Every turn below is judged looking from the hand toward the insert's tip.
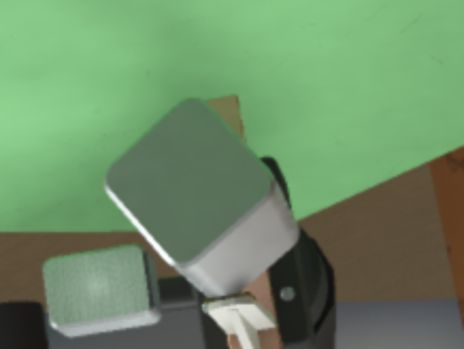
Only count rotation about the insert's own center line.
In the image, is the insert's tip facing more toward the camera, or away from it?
toward
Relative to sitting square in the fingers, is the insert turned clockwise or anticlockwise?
clockwise
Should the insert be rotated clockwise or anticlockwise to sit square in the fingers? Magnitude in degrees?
anticlockwise, 31°
